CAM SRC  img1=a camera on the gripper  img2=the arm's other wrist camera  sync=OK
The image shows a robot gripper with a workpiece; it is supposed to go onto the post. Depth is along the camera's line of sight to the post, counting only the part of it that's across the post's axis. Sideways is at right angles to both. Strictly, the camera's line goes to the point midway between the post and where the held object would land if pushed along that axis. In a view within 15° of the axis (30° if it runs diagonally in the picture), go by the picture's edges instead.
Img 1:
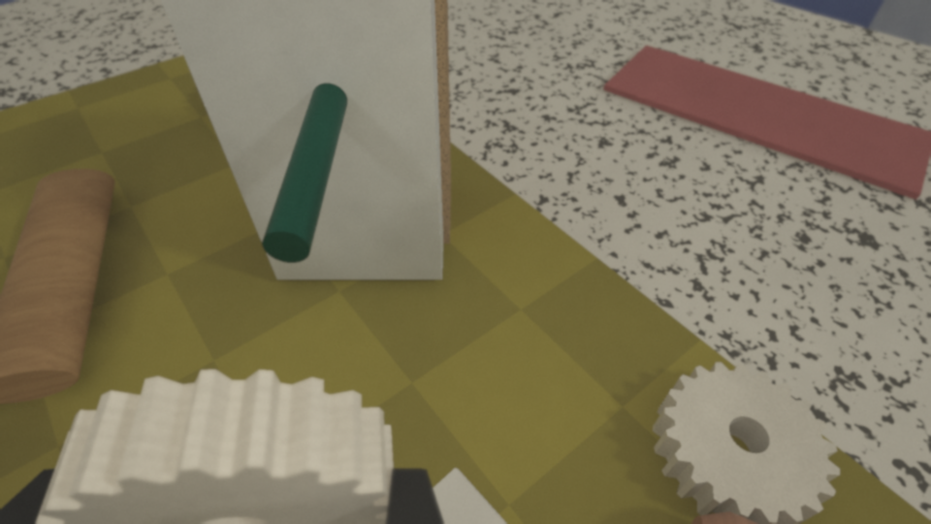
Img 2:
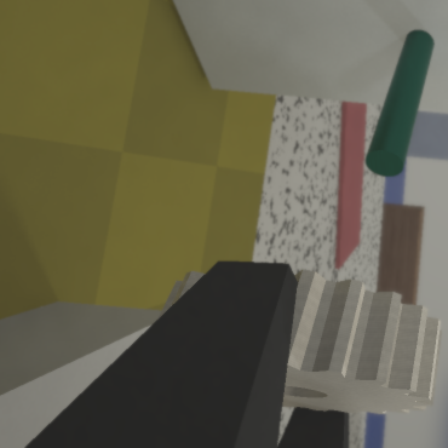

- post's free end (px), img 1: (286, 247)
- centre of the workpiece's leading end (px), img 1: (243, 444)
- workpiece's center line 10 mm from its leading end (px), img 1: (235, 506)
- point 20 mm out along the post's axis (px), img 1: (263, 325)
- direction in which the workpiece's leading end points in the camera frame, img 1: [-0.14, -0.75, 0.65]
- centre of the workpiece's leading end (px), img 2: (316, 316)
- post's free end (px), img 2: (384, 164)
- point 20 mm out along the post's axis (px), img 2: (365, 228)
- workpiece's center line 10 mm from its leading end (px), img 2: (300, 371)
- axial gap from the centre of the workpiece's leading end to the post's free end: 40.9 mm
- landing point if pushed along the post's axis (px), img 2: (366, 163)
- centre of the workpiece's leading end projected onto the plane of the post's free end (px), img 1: (294, 262)
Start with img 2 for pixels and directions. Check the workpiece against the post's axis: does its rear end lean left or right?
right
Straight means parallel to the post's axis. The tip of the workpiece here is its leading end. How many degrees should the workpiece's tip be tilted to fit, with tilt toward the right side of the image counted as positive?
2°
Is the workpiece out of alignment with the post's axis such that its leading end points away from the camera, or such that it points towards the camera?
towards
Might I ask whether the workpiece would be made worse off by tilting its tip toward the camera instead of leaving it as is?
Yes
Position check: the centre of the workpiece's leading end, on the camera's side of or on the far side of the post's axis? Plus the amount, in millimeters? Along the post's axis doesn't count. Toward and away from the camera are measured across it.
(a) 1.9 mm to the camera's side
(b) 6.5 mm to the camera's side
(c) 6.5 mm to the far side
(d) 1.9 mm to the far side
d
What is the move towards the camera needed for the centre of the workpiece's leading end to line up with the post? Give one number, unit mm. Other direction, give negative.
1.9
